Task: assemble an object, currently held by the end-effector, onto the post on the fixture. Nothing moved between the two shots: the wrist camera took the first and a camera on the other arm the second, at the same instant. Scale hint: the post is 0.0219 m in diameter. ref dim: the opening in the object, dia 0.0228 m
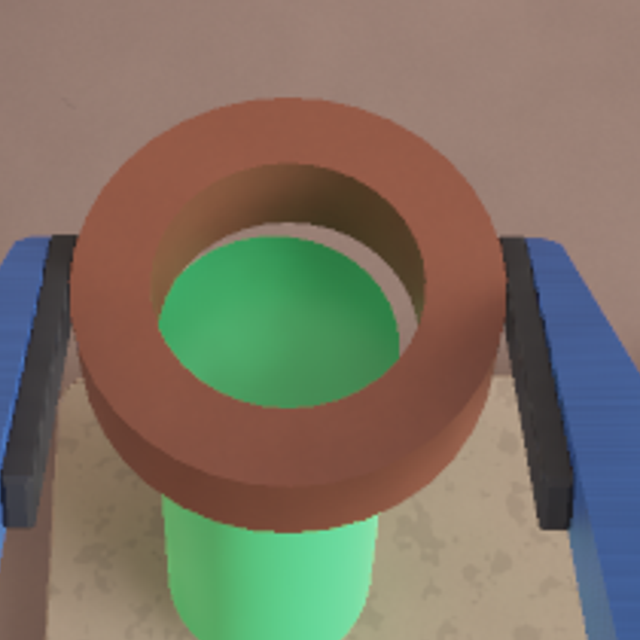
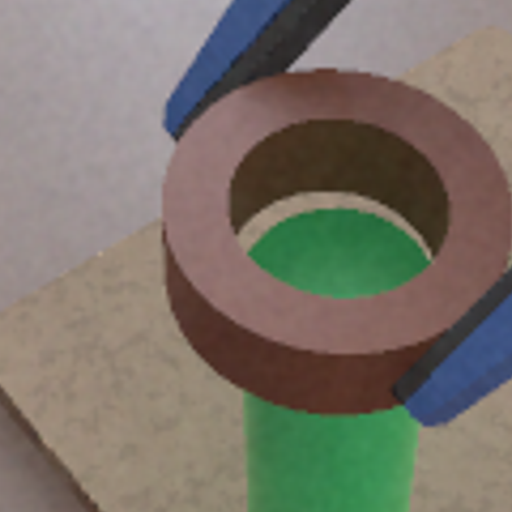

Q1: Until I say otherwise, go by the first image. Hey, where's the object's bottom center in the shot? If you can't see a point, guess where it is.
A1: x=288, y=337
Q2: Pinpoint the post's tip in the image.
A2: x=275, y=342
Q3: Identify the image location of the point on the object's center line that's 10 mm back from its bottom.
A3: x=288, y=284
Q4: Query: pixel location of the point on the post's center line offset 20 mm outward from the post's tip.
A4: x=278, y=221
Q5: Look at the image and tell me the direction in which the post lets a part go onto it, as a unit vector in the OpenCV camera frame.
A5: [-0.02, 0.56, 0.83]
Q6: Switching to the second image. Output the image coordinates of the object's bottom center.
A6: x=332, y=275
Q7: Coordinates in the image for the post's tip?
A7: x=337, y=289
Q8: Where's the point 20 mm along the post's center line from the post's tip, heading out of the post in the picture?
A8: x=342, y=153
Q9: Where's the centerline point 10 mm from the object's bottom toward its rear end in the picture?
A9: x=339, y=209
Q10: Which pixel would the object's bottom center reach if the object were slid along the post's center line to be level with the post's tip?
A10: x=331, y=282
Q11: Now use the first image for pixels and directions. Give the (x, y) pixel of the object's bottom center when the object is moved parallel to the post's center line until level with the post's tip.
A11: x=287, y=343
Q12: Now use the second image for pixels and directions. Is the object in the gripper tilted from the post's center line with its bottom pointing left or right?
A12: Left
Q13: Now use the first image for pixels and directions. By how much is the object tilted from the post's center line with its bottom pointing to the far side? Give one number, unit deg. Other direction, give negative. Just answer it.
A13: 3
